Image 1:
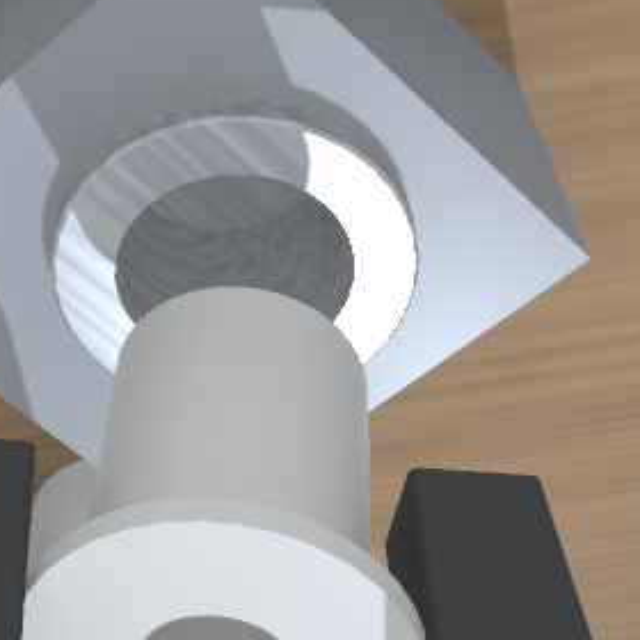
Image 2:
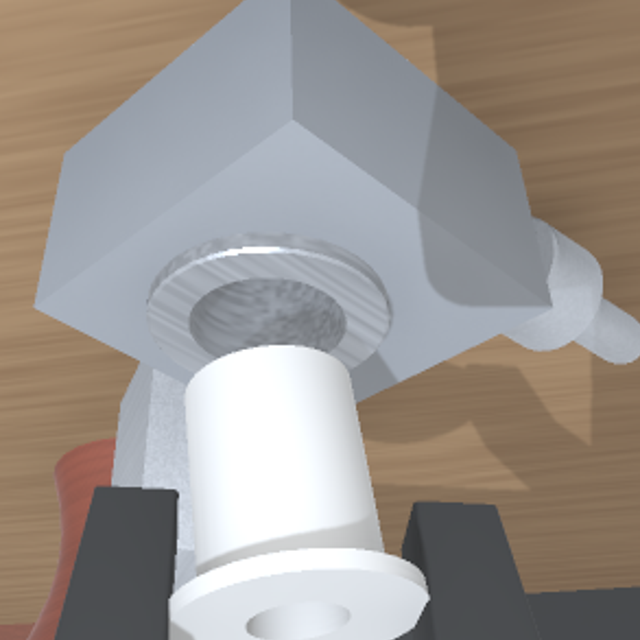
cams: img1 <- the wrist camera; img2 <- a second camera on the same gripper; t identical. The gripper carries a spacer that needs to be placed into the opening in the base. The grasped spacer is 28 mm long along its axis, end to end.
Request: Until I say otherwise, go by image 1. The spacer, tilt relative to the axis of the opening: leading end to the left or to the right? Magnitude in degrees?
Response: Right, 6.7°
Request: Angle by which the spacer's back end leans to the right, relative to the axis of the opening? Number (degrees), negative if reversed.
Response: -6.7
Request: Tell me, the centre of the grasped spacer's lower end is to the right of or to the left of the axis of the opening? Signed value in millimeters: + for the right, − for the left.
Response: -0.4
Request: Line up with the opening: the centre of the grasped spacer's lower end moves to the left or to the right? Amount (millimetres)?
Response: Right, 0.4 mm
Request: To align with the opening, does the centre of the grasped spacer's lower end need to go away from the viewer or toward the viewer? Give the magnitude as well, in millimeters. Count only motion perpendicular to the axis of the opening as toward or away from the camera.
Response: Toward, 2.4 mm
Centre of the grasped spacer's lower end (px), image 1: (240, 386)
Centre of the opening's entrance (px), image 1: (234, 273)
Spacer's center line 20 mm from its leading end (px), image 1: (224, 582)
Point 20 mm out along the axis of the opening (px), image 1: (249, 440)
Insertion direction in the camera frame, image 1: [0.01, -0.46, 0.89]
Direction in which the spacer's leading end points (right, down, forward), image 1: [0.13, -0.45, 0.88]
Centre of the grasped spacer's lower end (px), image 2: (267, 392)
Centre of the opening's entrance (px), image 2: (267, 326)
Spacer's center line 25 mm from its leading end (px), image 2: (294, 597)
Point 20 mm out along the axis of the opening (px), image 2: (266, 465)
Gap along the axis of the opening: 11.5 mm
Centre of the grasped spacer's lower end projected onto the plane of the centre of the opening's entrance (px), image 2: (268, 315)
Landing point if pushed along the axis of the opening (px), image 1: (232, 295)
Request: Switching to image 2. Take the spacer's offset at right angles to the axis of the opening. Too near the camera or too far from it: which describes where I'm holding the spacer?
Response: Too near the camera.
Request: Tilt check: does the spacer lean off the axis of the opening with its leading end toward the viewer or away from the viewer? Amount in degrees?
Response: Toward, 0.2°
